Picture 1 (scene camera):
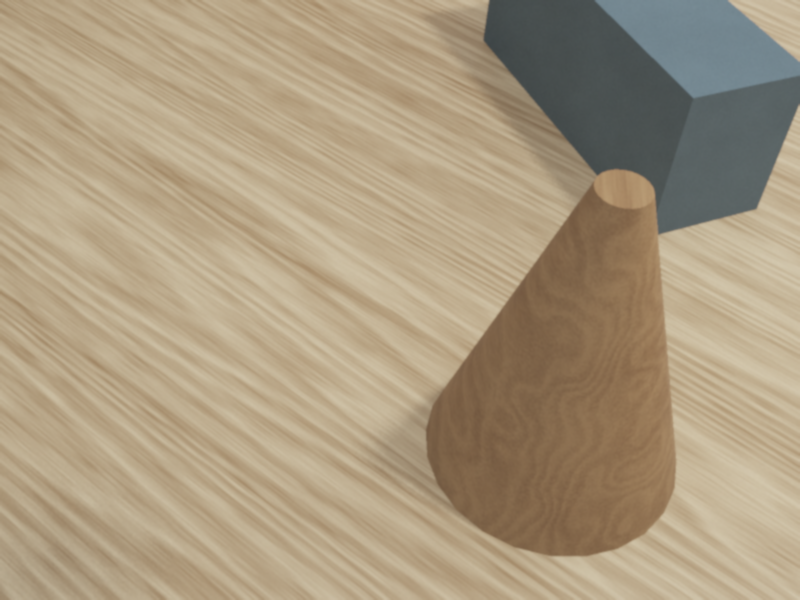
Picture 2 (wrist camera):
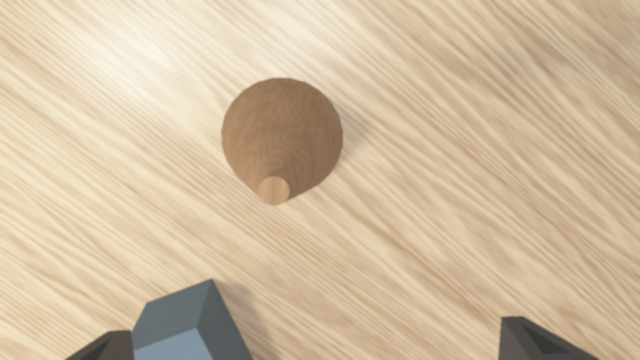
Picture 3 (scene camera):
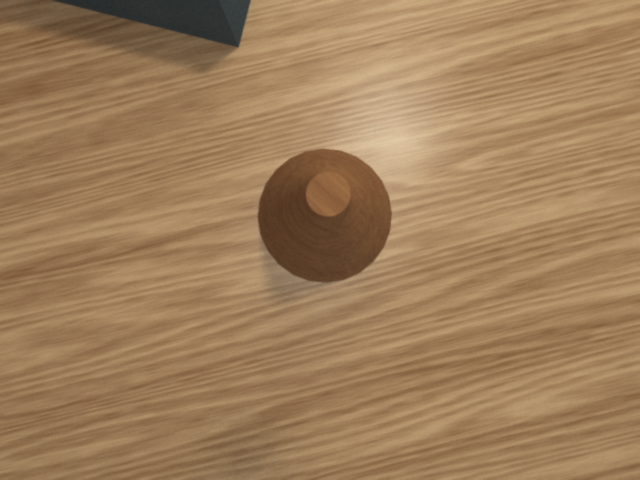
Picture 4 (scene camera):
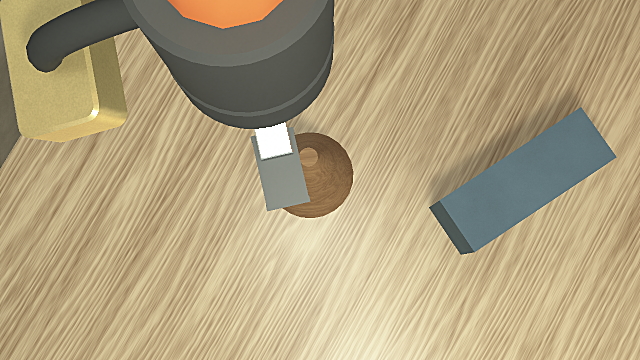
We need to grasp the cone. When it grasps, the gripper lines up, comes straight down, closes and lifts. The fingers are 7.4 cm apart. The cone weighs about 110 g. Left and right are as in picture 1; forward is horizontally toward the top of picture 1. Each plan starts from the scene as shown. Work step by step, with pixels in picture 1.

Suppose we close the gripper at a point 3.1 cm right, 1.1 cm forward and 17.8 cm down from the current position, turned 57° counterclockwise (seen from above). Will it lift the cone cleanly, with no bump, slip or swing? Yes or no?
Open fingertips: [605, 393] and [711, 213]
Their height above the table: 7.4 cm
Way in: clear.
The fingers overlap it by 1.3 cm from their tips.
They meet a corner or a slope.
That's too steep for friction to hold.
Answer: No

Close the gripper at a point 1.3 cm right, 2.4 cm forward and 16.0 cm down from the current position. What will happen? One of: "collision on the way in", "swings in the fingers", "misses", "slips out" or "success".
Open fingertips: [446, 198] and [748, 204]
Their height above the table: 9.2 cm
Way in: clear.
The fingers overlap it by 0.8 cm from their tips.
Width at the pads: 1.8 cm
Once gripped, the pads press on it about 15° from head-on.
Weight: about 110 g
Center of mass: [569, 381], 0.4 cm horizontally from the middle of where it's gripped
The pads can hold that.
Answer: success

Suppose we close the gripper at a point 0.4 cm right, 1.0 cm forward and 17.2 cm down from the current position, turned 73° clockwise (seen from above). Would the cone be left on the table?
Open fingertips: [496, 178] and [635, 388]
Their height above the table: 8.0 cm
Way in: clear.
The fingers overlap it by 1.2 cm from their tips.
They only catch its edge, so the first finger pushes it aside.
Answer: Yes.

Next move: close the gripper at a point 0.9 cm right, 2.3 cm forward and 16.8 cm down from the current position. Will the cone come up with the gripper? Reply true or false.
Open fingertips: [427, 222] and [724, 227]
Their height above the table: 8.4 cm
Way in: clear.
The fingers overlap it by 1.6 cm from their tips.
Width at the pads: 2.3 cm
Once gripped, the pads press on it about 15° from head-on.
Weight: about 110 g
Center of mass: [569, 381], 0.5 cm horizontally from the middle of where it's gripped
The pads can hold that.
Answer: true

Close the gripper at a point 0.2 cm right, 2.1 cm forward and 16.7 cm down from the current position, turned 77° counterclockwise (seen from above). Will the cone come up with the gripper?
Open fingertips: [540, 339] and [562, 138]
Their height above the table: 8.5 cm
Way in: clear.
The fingers overlap it by 1.0 cm from their tips.
They meet a corner or a slope.
That's too steep for friction to hold.
Answer: No
